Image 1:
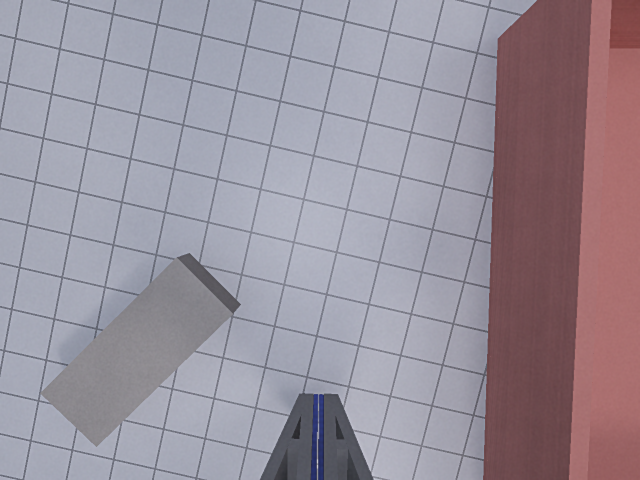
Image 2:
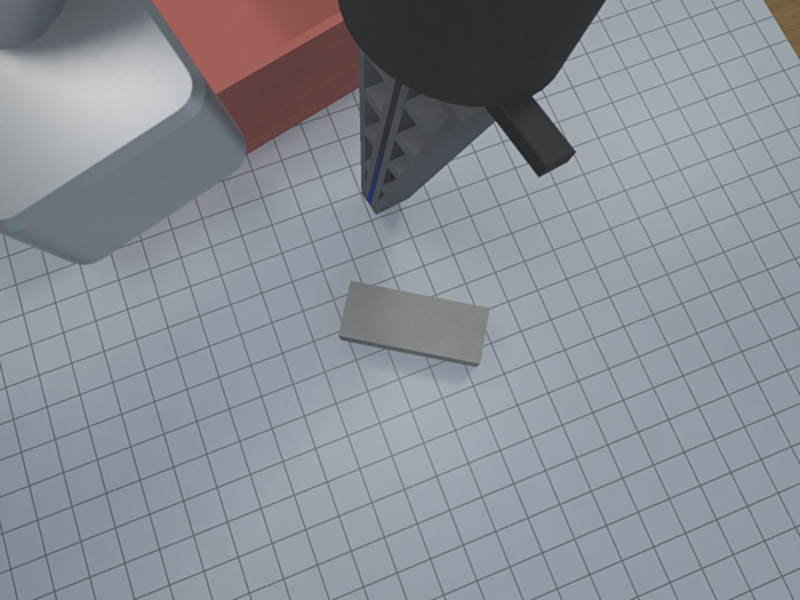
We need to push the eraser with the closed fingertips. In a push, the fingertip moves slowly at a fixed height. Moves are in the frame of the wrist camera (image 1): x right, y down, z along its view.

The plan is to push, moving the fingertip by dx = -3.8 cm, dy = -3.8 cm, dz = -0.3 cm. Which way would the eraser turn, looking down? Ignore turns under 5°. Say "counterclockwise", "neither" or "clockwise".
counterclockwise

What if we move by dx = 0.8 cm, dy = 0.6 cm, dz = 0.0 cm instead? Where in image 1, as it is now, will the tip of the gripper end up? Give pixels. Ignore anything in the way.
[343, 436]

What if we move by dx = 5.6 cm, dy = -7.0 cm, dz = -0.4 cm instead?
[500, 195]

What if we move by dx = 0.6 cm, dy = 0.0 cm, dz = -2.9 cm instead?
[343, 462]
